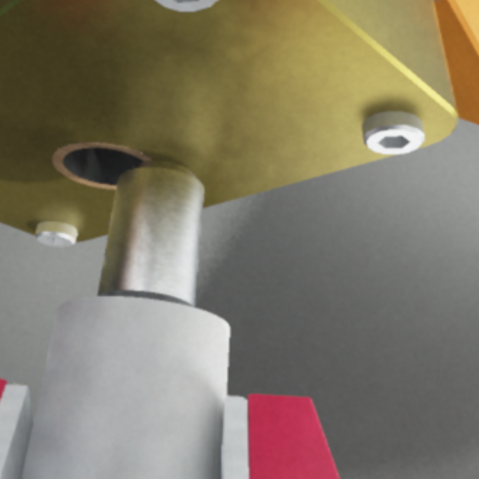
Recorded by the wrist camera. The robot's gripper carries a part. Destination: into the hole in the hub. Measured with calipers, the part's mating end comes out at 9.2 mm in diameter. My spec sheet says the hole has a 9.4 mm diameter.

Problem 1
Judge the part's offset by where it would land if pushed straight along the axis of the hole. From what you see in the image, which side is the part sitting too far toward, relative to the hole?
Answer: The right
